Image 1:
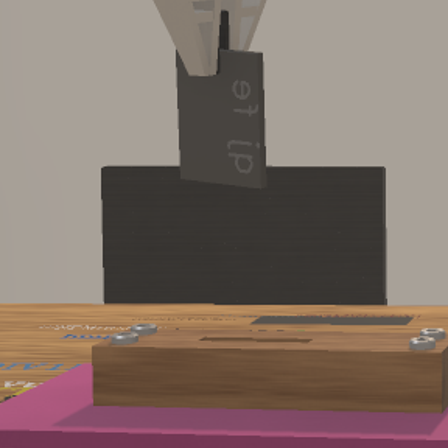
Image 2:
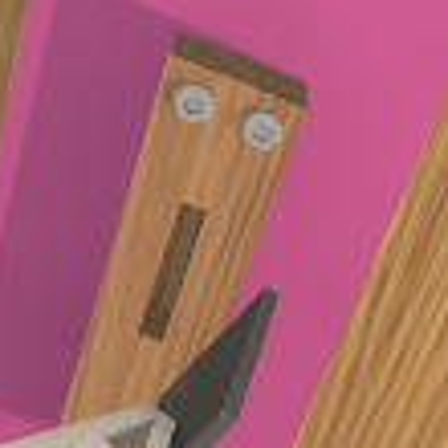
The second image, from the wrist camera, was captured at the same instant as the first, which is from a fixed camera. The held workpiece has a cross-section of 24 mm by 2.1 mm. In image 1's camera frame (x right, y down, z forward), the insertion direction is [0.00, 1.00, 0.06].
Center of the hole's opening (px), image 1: (255, 339)
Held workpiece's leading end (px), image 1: (223, 183)
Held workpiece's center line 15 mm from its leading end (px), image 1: (221, 121)
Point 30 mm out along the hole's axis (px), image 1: (253, 211)
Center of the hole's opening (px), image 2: (171, 274)
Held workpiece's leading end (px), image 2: (218, 346)
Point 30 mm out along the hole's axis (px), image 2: (147, 365)
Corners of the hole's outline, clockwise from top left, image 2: (180, 201), (207, 210), (162, 342), (137, 334)
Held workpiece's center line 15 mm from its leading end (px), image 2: (196, 402)
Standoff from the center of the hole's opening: 35.7 mm
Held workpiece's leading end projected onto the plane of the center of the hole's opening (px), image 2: (235, 239)
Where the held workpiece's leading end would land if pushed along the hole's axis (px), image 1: (225, 332)
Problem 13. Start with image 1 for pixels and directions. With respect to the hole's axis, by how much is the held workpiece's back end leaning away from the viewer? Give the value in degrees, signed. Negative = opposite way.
-6.6
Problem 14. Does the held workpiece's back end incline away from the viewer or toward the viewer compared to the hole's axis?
Toward
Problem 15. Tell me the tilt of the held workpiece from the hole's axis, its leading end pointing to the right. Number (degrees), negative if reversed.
0.7
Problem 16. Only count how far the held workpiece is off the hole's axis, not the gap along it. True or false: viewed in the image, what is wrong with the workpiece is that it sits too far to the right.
False
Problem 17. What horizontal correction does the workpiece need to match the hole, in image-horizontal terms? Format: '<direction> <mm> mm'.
right 6.8 mm
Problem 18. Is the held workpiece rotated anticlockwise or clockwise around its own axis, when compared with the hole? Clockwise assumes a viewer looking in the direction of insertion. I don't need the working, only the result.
Clockwise
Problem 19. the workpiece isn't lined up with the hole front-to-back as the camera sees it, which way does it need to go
forward, toward the camera
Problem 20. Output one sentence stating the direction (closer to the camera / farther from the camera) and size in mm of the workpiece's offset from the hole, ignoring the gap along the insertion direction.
The workpiece is 10.8 mm farther from the camera.
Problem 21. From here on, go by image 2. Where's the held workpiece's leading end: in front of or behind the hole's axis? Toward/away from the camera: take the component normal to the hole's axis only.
In front
